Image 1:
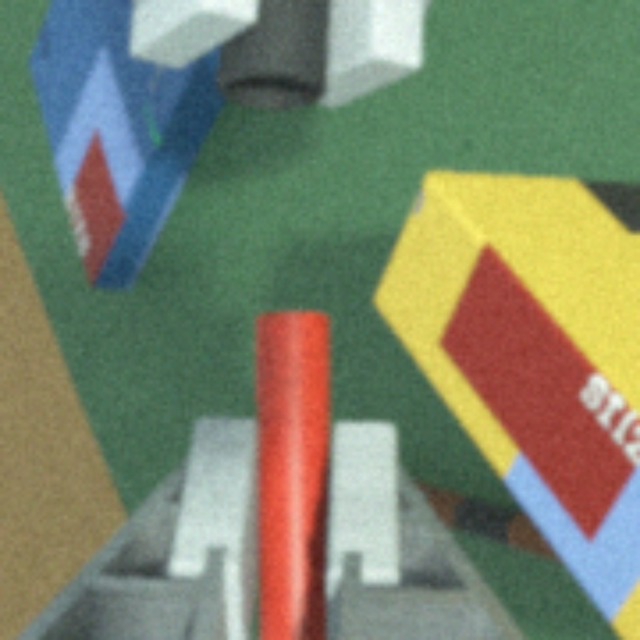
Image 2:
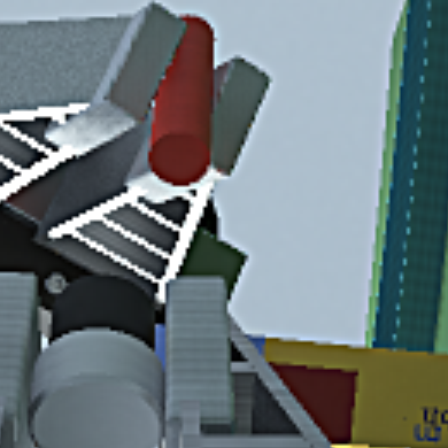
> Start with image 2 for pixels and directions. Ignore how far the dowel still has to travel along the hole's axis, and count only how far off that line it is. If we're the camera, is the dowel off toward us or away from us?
toward us
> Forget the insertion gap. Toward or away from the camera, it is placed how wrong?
Too much toward the camera
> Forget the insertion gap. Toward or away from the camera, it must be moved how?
Away from the camera
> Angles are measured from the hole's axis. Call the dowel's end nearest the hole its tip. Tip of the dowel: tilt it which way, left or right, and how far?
2° to the right
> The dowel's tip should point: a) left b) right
b
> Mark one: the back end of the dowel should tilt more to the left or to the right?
left
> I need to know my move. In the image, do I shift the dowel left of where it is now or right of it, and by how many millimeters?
Left of it, 10 mm
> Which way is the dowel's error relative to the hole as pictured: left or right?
Right
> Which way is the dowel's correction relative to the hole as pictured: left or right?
Left
